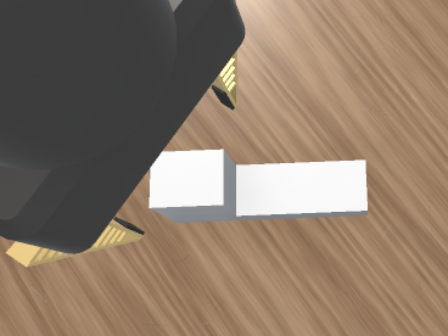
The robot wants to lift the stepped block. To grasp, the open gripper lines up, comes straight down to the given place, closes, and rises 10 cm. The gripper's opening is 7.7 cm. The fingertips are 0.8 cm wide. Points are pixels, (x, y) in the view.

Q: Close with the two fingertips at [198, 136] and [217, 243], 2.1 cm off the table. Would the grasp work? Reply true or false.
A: true
